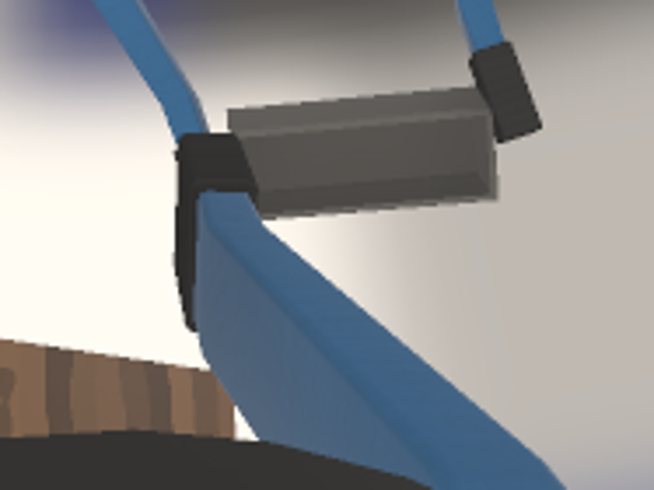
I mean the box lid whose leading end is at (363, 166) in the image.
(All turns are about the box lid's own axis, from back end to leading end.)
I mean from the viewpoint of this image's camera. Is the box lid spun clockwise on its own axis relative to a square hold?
yes
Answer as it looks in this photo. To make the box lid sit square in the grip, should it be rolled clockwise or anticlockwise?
anticlockwise
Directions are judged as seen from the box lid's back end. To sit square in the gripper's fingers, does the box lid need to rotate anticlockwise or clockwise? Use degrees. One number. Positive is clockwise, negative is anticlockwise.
14
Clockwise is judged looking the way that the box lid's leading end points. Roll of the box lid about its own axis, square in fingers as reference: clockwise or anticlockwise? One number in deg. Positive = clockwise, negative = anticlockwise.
-14
